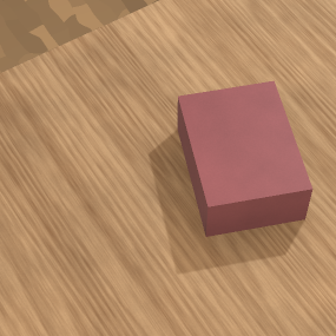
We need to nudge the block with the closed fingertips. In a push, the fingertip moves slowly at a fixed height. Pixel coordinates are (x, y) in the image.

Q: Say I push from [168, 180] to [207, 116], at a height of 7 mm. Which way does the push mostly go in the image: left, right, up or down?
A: up

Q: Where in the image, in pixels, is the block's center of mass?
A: [240, 157]

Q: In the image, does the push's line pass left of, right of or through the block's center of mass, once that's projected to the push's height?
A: Left of it

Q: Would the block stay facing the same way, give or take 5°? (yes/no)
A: no
